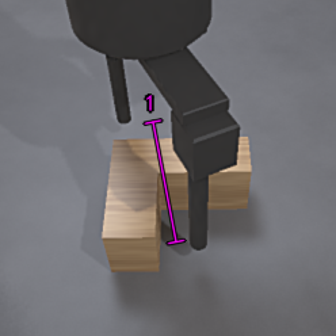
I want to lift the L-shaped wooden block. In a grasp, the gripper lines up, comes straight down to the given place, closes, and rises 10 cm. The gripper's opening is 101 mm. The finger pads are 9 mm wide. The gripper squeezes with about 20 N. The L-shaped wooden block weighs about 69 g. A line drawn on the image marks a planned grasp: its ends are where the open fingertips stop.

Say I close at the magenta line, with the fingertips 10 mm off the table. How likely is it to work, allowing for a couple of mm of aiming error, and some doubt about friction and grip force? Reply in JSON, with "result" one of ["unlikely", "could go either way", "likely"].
{"result": "likely"}
